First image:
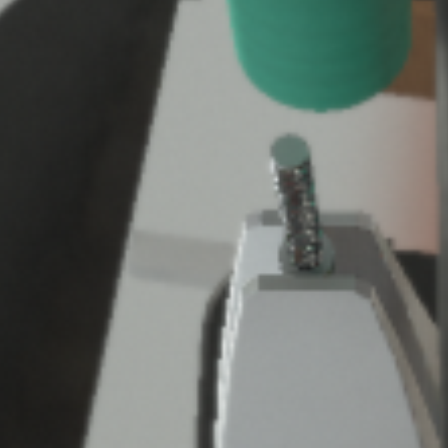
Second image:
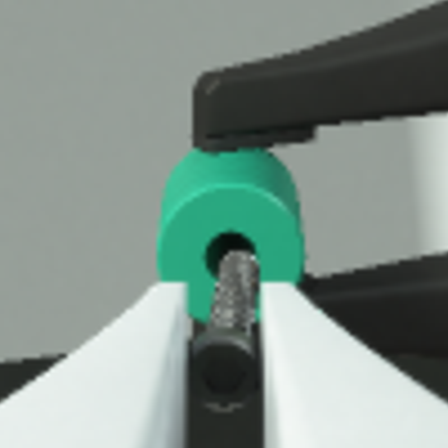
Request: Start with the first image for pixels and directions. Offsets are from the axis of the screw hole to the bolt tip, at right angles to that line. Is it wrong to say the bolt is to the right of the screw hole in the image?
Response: Yes

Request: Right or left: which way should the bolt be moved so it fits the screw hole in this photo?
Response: right

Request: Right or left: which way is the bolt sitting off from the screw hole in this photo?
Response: left

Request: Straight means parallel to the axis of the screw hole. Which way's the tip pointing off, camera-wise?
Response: Toward the camera.

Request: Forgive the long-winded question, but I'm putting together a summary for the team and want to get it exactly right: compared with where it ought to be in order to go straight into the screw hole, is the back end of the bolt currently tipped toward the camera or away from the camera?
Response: Away

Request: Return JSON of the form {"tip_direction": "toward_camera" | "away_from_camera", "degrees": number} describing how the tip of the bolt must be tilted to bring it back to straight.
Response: {"tip_direction": "away_from_camera", "degrees": 3}
